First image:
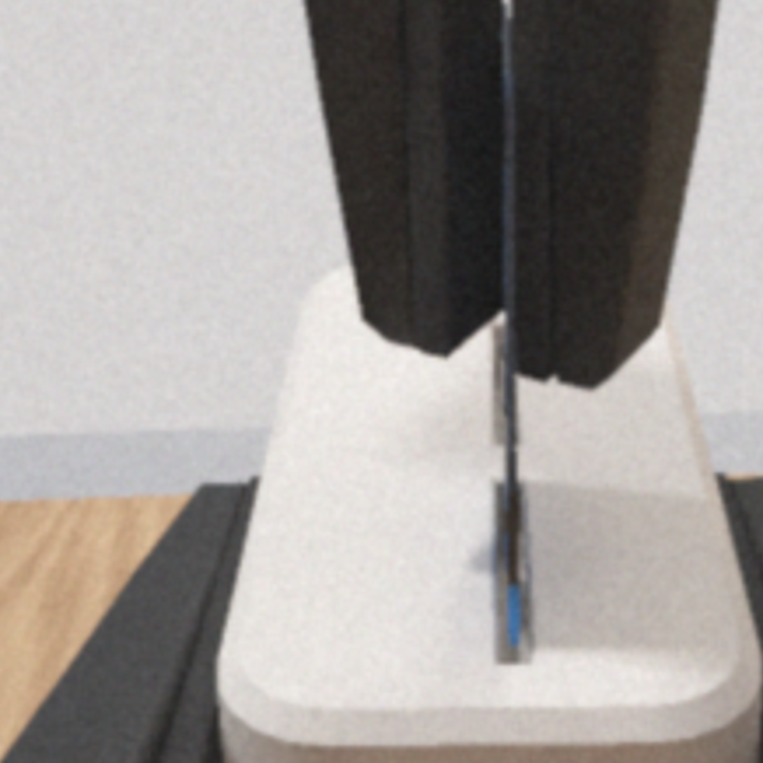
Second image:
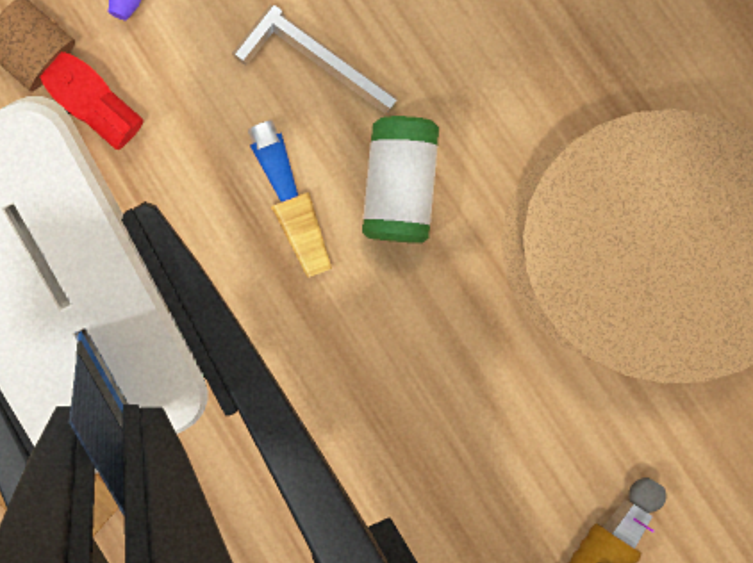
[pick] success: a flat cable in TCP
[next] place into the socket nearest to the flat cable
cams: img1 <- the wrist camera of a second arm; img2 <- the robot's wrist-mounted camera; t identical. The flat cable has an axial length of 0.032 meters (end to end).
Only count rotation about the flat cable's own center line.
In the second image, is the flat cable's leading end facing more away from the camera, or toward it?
away
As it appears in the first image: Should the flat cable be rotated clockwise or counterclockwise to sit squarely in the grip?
clockwise
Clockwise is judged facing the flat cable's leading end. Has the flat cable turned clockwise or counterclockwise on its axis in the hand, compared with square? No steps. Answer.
clockwise
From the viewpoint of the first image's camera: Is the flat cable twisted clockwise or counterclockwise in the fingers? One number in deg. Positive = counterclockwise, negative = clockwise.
28
